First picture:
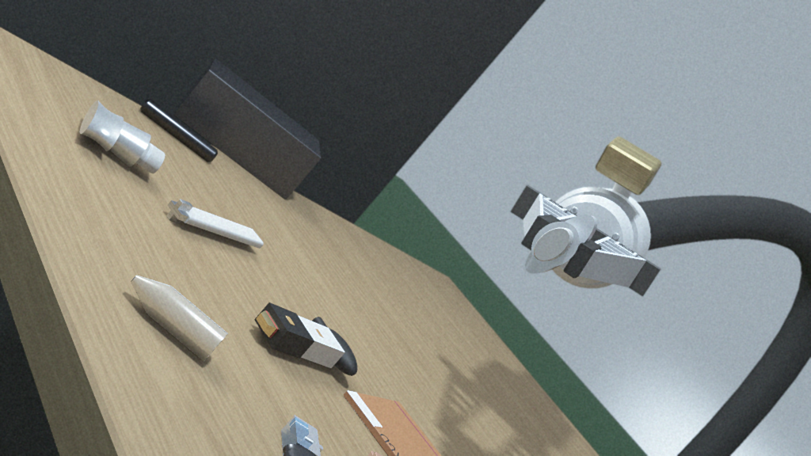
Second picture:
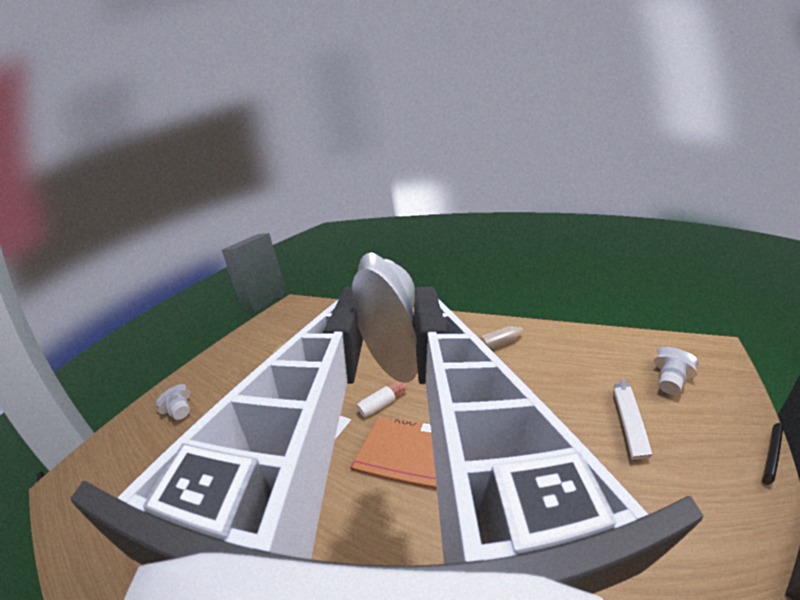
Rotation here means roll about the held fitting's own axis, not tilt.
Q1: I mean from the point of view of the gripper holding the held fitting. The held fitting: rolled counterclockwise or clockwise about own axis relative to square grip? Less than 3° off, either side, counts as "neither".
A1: counterclockwise
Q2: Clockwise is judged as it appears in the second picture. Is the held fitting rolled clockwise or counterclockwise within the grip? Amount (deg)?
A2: counterclockwise, 18°
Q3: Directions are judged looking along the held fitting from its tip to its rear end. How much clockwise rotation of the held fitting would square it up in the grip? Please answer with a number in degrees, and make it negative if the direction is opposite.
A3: -18
